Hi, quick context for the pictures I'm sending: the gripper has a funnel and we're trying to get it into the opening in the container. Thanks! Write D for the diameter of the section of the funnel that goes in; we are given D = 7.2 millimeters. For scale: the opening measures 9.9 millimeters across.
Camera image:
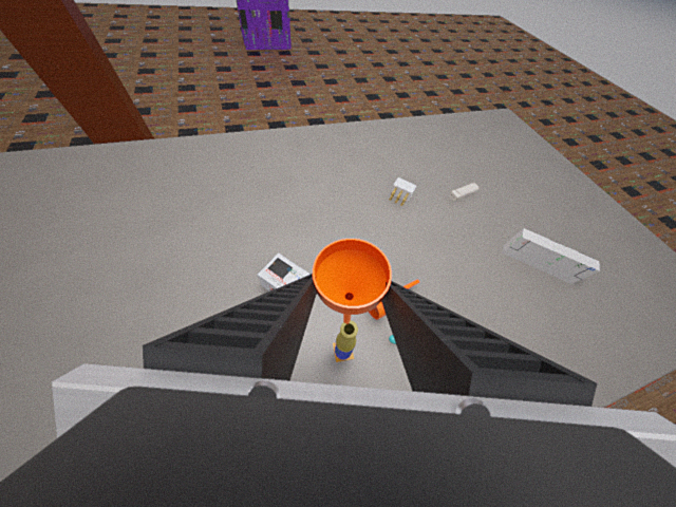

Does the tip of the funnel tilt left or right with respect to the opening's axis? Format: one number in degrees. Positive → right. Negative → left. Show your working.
Tip at (346, 320)
50 mm back along its center line: (349, 296)
If it were straight, that would be at (351, 298)
The difference has a component of 2.0 px left
At about 1.58 px/mm, that's 2.0 / 1.58 = 1.3 mm
Its back end leans asin(1.3 / 50) = 1° that way, so its tip points right
Answer: 1
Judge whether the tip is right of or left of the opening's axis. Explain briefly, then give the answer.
Tip at (346, 320), opening at (349, 328)
Gap along the axis ≈ 23.5 mm
Pushed straight in, it lands at (345, 327)
Its miss has a component of 4.0 px left
Scale that way ≈ 1.13 px/mm
Offset = 4.0 / 1.13 = 3.5 mm
Answer: left
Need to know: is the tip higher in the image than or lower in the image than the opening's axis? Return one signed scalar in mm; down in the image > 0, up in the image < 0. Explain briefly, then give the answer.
Tip at (346, 320), opening at (349, 328)
Gap along the axis ≈ 23.5 mm
Pushed straight in, it lands at (345, 327)
Its miss has a component of 1.2 px up in the image
Scale that way ≈ 1.14 px/mm
Offset = 1.2 / 1.14 = 1.1 mm
Answer: -1.1
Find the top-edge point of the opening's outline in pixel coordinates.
(349, 323)
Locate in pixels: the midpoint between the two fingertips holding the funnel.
(349, 285)
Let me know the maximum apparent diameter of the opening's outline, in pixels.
11 px
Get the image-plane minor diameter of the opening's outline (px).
11 px
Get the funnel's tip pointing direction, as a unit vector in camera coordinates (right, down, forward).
[0.00, 0.54, 0.84]
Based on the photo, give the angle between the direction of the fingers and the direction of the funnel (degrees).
41 degrees
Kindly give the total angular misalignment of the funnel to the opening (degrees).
2 degrees
